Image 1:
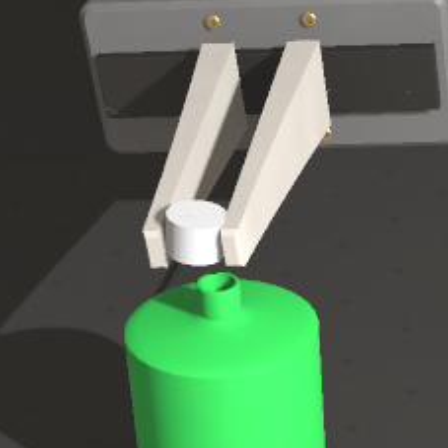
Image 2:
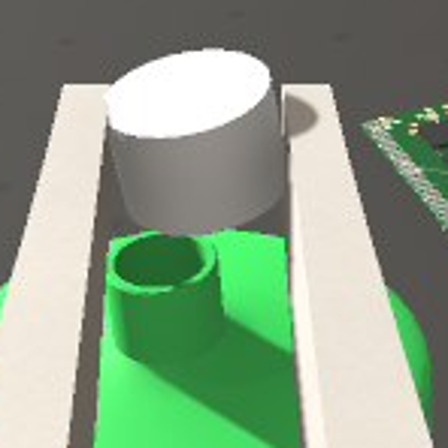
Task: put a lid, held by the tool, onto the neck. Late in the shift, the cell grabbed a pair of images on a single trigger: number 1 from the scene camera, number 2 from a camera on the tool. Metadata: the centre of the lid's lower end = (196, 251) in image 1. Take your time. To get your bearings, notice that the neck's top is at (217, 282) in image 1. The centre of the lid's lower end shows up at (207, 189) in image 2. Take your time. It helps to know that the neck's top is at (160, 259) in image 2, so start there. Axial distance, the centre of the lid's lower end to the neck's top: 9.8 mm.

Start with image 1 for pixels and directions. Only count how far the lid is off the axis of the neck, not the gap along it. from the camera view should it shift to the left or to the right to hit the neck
to the right
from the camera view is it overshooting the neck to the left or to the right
to the left
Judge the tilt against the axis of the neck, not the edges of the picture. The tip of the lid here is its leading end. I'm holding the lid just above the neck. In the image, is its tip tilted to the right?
No
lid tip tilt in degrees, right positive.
-6
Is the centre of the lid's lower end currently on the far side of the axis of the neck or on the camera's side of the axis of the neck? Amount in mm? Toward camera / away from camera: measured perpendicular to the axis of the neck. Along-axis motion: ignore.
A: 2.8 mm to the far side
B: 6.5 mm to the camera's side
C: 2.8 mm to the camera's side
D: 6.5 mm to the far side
A
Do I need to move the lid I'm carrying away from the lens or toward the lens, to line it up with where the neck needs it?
I need to move it toward the lens.
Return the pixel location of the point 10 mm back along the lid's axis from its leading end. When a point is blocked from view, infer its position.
(196, 222)
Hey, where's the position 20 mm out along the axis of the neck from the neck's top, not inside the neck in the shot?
(212, 224)
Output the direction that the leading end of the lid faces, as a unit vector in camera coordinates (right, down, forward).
[-0.14, 0.79, 0.60]
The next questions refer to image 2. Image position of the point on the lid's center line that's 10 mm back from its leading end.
(190, 113)
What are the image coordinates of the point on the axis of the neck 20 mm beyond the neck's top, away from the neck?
(142, 108)
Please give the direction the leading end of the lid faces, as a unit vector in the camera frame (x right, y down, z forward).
[0.19, 0.86, 0.47]
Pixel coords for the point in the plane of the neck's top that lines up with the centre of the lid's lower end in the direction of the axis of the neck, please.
(215, 262)
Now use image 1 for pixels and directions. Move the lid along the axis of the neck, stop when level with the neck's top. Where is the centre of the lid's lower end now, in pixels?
(198, 279)
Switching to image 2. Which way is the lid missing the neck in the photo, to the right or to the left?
It's missing it to the right.
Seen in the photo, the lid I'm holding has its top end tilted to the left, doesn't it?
Yes
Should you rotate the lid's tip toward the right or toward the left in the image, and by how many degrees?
Toward the left, 6°
